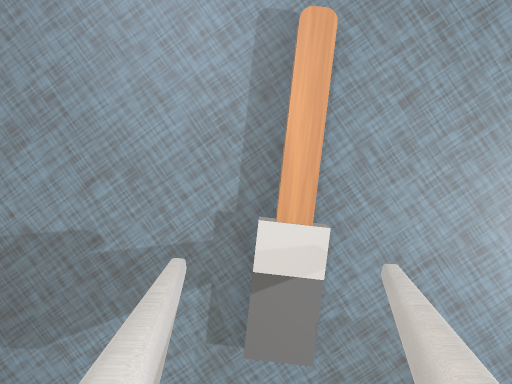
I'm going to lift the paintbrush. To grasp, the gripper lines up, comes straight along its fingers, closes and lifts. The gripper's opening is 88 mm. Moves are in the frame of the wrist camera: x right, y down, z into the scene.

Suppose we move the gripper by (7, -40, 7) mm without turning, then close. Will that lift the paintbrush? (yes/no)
no

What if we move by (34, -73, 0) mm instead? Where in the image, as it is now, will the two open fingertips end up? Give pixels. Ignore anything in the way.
(261, 101) and (458, 105)

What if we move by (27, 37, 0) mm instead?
(246, 345) and (443, 351)

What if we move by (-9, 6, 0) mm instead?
(167, 277) and (362, 282)

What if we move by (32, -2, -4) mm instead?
(257, 262) and (459, 267)
